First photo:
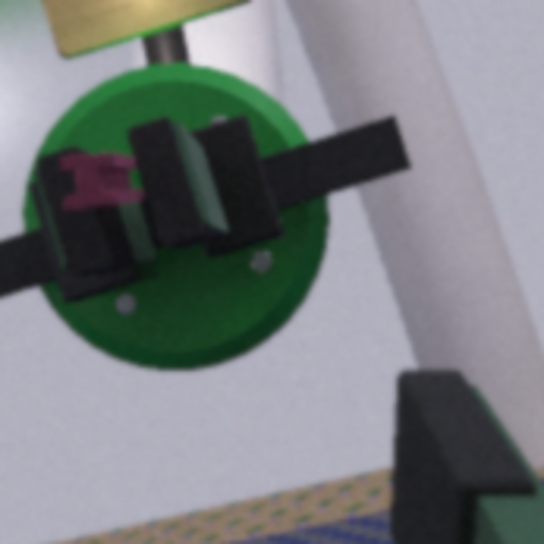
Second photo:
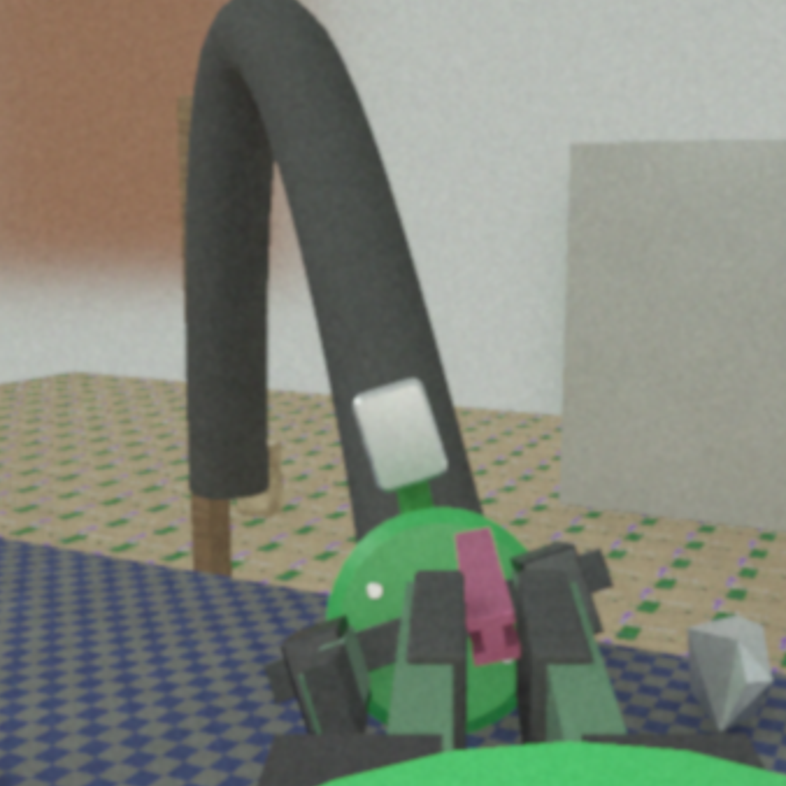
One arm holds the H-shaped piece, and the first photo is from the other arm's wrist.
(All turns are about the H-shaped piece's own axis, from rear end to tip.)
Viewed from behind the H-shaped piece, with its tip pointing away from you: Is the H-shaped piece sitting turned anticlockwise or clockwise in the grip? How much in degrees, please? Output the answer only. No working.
anticlockwise, 11°
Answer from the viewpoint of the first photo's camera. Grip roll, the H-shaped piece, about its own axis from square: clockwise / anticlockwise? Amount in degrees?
clockwise, 11°
